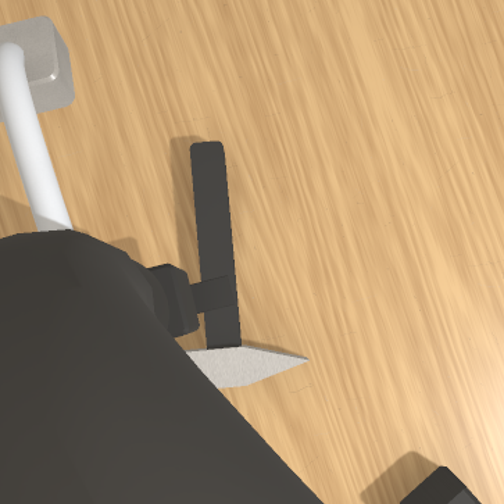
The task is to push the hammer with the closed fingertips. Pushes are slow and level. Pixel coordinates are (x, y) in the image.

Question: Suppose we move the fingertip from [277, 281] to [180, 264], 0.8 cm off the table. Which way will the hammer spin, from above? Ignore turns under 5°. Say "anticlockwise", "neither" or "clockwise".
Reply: anticlockwise
